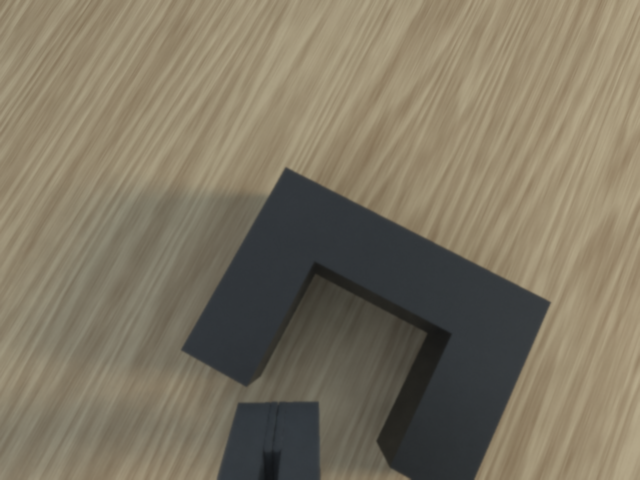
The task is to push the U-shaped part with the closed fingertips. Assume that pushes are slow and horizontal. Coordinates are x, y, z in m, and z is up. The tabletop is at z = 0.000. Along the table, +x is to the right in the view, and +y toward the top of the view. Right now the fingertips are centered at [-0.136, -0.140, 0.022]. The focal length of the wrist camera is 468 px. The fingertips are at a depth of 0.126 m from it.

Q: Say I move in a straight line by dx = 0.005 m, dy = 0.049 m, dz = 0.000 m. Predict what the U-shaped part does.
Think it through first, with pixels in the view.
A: The push goes from [279, 428] to [300, 249].
In the view, it goes mostly up.
The center of mass is at [370, 311].
The push's line passes left of the center of mass.
Pushing up, left of the center of mass, turns it clockwise.
Answer: It slides, and turns clockwise by about 40° (seen from above).

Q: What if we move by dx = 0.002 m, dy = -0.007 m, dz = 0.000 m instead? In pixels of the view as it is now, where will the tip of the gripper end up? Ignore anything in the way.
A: [285, 457]
